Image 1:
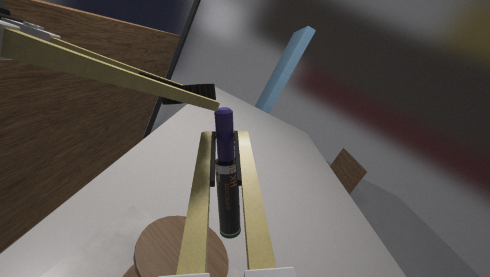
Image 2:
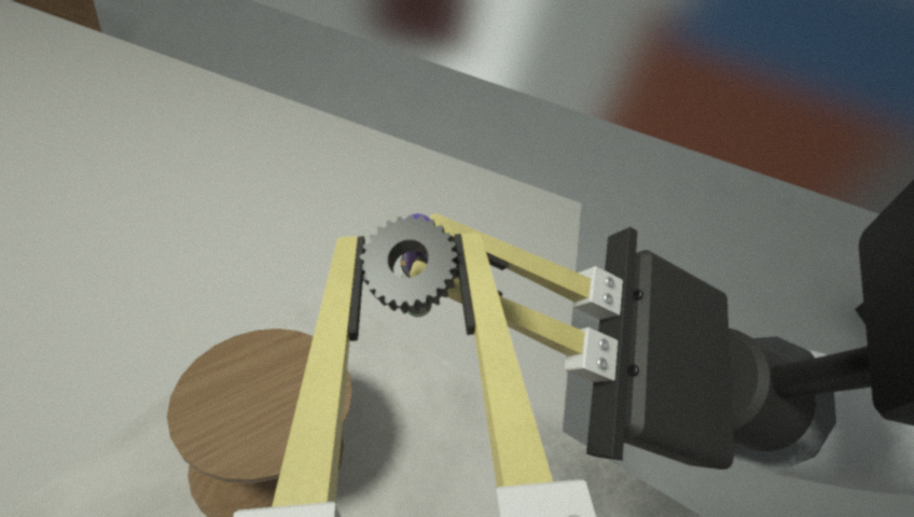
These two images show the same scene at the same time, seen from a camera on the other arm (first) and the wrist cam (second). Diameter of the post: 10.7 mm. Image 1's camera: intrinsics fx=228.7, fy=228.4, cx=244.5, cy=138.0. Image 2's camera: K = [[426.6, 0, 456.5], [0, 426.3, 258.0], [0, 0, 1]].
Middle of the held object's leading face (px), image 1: (190, 102)
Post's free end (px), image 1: (223, 108)
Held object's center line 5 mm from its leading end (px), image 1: (188, 92)
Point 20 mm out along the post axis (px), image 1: (221, 72)
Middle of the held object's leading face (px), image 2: (413, 269)
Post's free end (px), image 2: (417, 224)
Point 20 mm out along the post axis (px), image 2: (417, 193)
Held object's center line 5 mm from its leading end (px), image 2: (410, 263)
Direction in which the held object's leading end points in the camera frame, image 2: [0.08, 0.38, 0.92]
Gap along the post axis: 5 mm
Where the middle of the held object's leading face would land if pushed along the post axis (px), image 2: (413, 275)
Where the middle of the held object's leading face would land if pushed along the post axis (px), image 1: (191, 111)
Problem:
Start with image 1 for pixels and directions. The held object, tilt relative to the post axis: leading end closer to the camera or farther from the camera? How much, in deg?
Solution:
Closer, 9.2 deg
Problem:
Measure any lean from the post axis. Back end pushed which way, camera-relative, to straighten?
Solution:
Toward the camera.
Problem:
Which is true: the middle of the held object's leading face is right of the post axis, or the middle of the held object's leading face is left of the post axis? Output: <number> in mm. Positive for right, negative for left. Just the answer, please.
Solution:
-18
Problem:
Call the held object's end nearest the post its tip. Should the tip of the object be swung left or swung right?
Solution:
It should be swung left.
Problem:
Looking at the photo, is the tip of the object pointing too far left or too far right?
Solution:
It's pointing too far right.
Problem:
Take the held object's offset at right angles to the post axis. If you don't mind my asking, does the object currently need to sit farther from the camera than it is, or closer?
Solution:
farther
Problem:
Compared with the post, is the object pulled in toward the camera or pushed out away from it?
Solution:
Pulled in
